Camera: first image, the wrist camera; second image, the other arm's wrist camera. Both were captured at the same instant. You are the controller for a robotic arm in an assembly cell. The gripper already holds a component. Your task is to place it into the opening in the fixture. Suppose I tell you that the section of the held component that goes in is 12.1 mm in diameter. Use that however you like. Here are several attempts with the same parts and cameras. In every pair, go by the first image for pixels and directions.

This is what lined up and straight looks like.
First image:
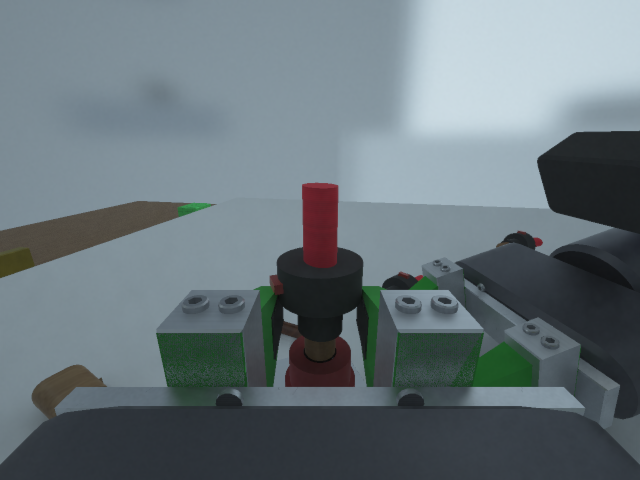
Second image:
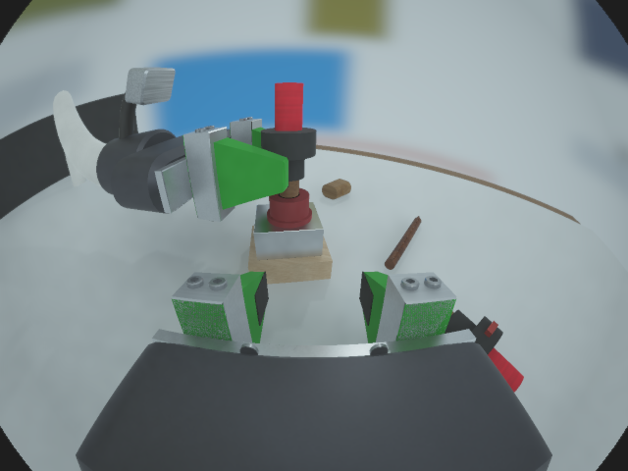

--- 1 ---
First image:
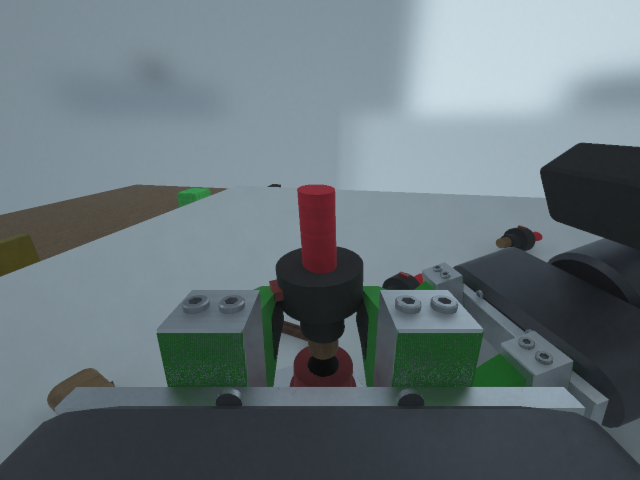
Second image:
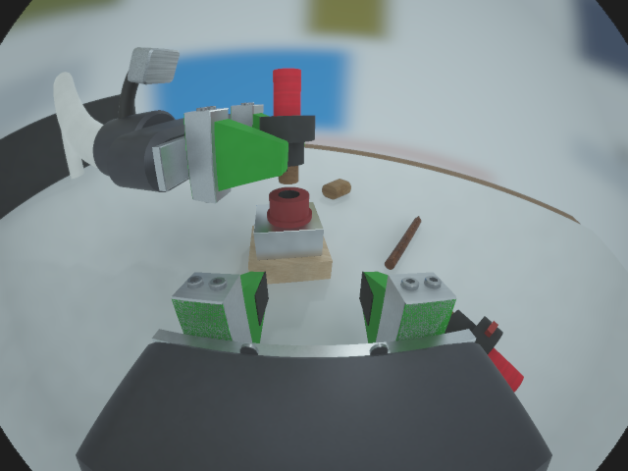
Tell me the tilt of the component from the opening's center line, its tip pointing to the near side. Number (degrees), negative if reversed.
-2
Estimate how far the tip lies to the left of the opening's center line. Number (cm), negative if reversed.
0.0
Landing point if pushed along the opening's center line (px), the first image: (323, 363)

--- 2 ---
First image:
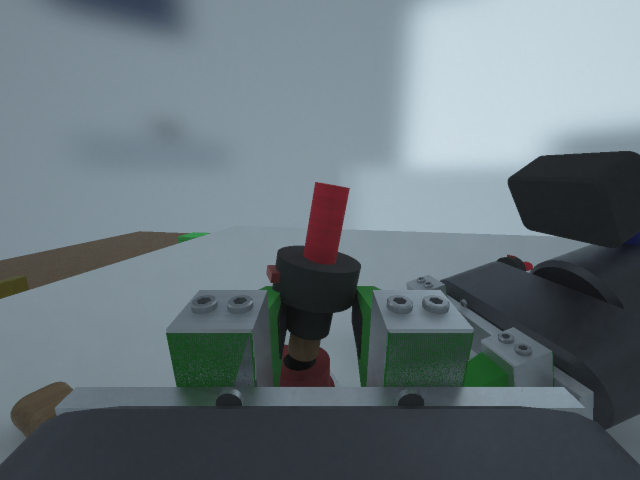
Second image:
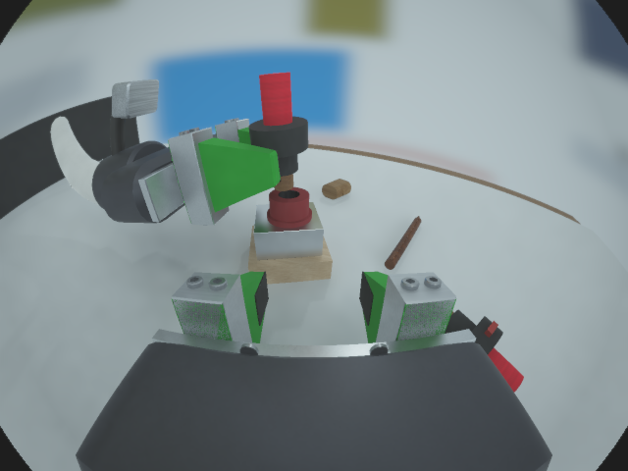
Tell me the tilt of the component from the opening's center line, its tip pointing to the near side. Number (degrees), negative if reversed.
-1
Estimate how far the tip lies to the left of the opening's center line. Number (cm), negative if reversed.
-0.1
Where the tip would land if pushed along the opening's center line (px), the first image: (303, 364)

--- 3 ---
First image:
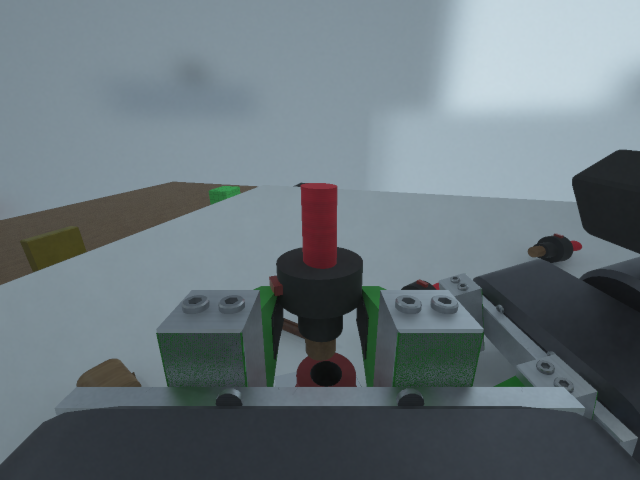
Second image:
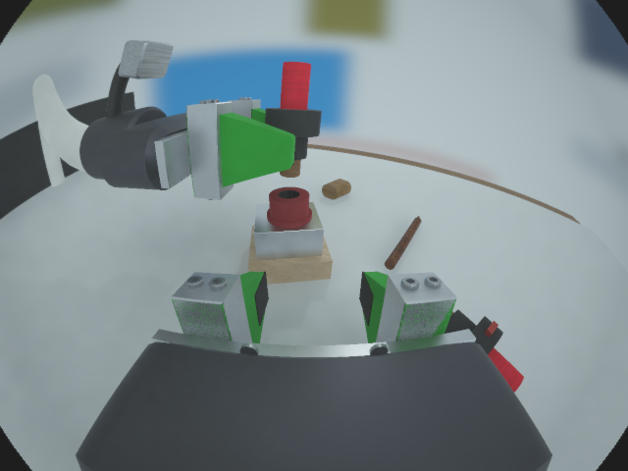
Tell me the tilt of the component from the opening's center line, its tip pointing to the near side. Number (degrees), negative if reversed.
3
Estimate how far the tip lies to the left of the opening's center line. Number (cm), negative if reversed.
0.2
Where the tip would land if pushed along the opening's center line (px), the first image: (320, 372)

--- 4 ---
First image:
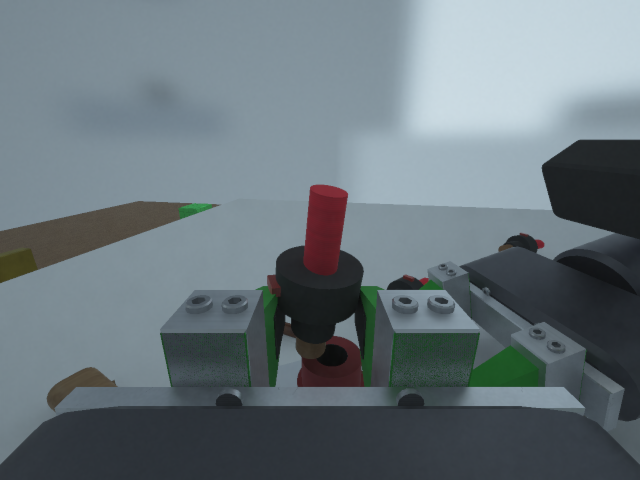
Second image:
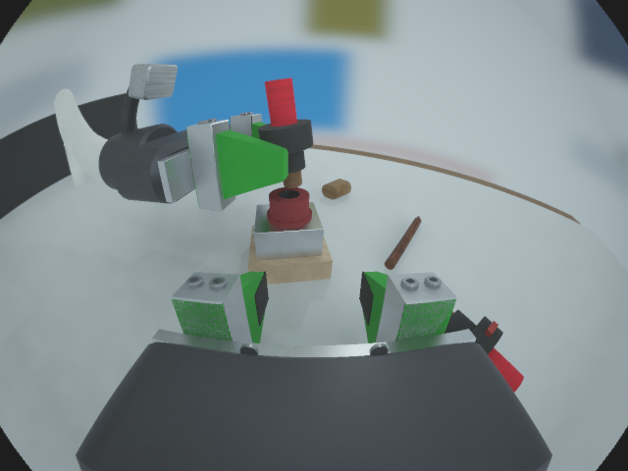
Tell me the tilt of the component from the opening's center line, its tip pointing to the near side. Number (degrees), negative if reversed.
-6
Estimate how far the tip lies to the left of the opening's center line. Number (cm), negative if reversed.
0.9
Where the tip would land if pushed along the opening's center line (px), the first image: (310, 354)

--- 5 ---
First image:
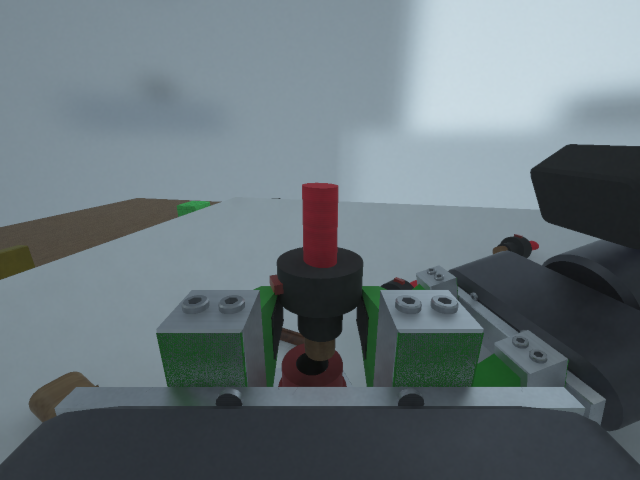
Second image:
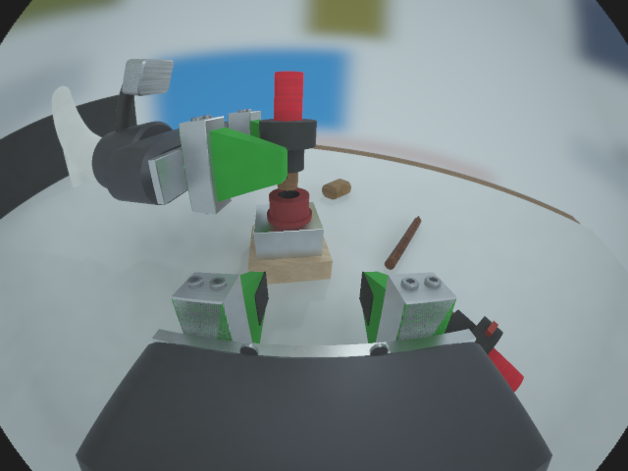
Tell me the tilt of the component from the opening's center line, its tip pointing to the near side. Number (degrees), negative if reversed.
1
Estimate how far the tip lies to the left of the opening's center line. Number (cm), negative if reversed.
-0.3
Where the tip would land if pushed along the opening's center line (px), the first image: (319, 362)
